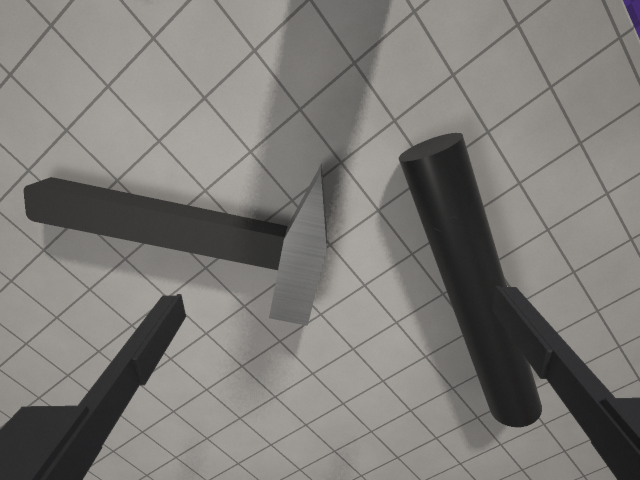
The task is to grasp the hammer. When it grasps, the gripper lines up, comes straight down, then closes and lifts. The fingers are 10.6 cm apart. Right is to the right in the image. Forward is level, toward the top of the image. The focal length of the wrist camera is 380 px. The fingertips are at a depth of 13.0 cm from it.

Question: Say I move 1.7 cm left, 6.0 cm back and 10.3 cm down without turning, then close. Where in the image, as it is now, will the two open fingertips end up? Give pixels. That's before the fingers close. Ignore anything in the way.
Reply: [227, 297] and [388, 293]

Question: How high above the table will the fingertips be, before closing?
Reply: 0.8 cm

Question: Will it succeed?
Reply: Yes.
